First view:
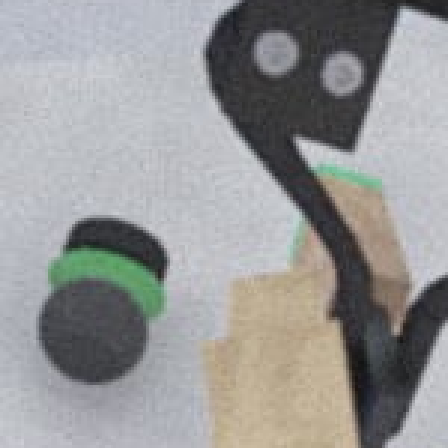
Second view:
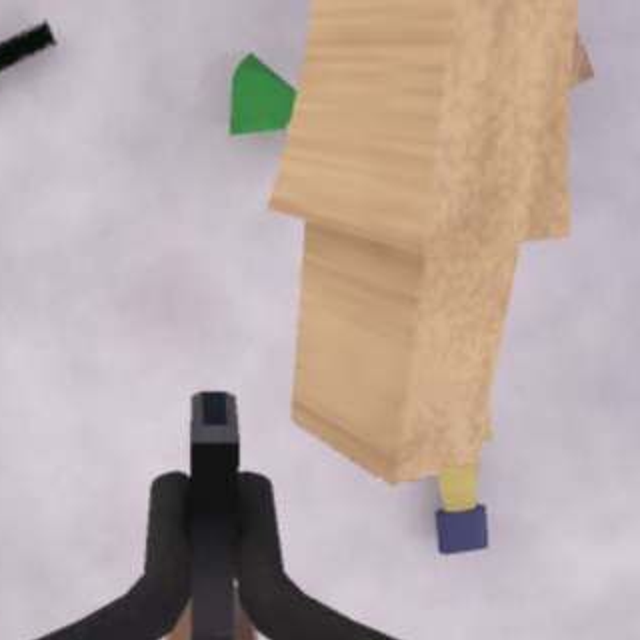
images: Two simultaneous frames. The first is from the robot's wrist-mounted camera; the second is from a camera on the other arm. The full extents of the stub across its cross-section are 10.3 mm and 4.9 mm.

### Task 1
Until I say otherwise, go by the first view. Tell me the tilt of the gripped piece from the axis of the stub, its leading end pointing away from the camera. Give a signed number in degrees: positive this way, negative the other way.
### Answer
-3.6
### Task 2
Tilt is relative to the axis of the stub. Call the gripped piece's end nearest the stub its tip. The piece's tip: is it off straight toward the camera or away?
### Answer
Toward, by 3.6°.
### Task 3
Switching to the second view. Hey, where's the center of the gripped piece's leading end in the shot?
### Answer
(378, 441)
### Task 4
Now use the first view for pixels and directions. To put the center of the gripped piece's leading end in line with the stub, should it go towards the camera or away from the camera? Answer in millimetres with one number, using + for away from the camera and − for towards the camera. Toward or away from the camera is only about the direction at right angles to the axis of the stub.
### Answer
14.5
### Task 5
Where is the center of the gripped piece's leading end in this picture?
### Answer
(284, 332)
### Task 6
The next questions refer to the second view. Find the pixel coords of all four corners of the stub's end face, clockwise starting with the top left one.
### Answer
(202, 390), (225, 390), (227, 425), (202, 425)
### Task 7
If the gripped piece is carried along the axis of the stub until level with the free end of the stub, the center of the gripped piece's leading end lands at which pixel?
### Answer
(377, 448)
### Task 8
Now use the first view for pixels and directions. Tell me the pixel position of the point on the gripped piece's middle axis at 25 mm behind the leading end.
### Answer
(284, 441)
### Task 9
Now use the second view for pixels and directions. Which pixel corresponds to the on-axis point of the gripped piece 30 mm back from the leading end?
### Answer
(426, 81)
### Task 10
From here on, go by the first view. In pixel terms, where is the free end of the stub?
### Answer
(378, 422)
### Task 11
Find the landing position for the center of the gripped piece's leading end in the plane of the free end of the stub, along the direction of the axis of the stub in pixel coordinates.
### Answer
(284, 329)
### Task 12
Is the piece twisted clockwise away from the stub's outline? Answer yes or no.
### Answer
No
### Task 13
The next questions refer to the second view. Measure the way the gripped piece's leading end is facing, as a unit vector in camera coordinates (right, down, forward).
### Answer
[-0.01, 0.88, 0.47]
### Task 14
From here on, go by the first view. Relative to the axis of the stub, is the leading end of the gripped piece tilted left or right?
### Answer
right
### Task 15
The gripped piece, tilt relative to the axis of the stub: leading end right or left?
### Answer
right
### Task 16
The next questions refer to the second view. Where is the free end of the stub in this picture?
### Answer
(214, 407)
